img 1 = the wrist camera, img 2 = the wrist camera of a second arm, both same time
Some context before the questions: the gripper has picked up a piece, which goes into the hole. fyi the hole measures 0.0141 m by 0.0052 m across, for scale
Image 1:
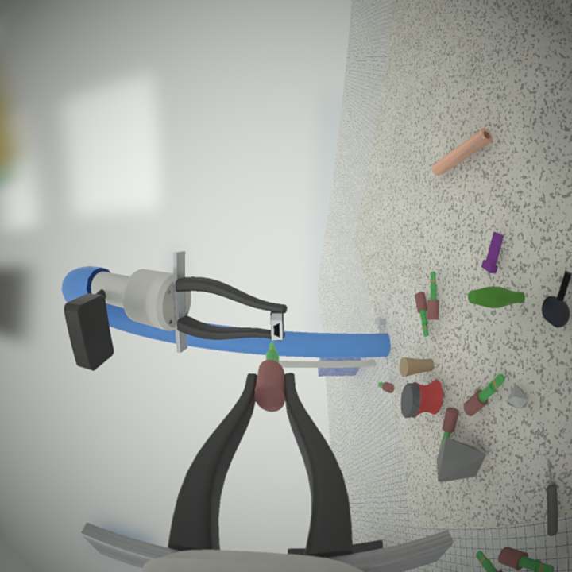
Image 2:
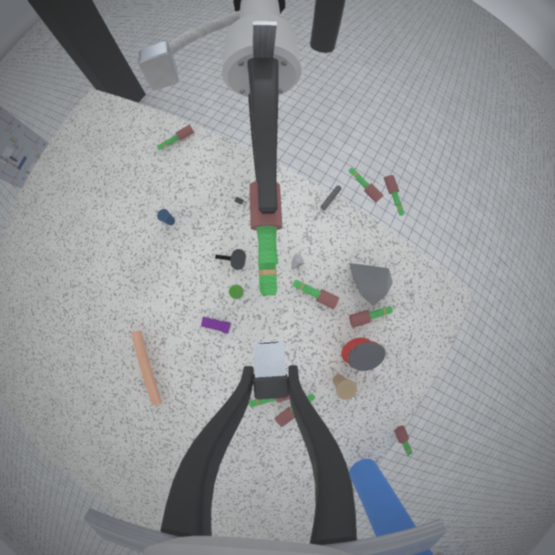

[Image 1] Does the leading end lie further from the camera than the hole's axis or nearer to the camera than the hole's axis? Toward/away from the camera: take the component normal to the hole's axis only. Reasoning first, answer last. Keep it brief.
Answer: Image 1: leading end at (273, 346), hole at (276, 330)
Image 2: leading end at (269, 295), hole at (268, 342)
Let g be the gap along the axis, d the offset away from image 1's camera, and s the offset to the right in image 1
s ≈ -2.1 mm
In image 1 it looks 13.1 mm out along the axis: 0.36 g + 0.93 d + 0.01 s = 13.1
In image 2 it looks 28.6 mm out along the axis: 0.99 g - 0.01 d + 0.17 s = 28.6
Solving: g = 29.3 mm, d = 2.8 mm
Final answer: Further
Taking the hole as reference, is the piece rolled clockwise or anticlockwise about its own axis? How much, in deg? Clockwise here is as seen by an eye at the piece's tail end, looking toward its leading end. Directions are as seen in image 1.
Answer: Anticlockwise, 17°
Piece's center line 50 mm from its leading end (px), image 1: (271, 378)
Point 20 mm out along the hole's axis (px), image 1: (276, 339)
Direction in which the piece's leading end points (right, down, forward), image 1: [-0.01, -0.21, 0.98]
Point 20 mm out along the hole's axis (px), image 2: (266, 311)
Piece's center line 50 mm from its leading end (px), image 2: (266, 216)
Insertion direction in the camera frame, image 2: [0.05, 1.00, -0.08]
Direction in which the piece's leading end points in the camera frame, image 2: [0.05, 1.00, -0.08]
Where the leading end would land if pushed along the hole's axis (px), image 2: (272, 343)
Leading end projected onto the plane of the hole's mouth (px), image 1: (274, 332)
